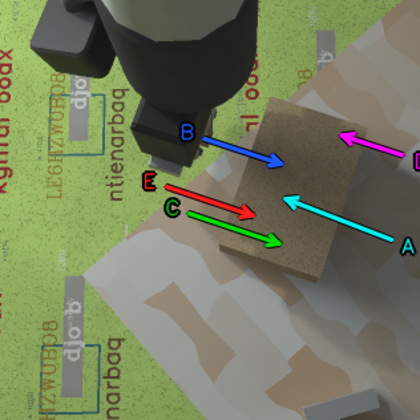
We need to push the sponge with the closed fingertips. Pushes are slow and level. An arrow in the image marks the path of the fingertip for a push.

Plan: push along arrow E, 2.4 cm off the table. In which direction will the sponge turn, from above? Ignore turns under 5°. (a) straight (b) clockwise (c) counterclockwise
c
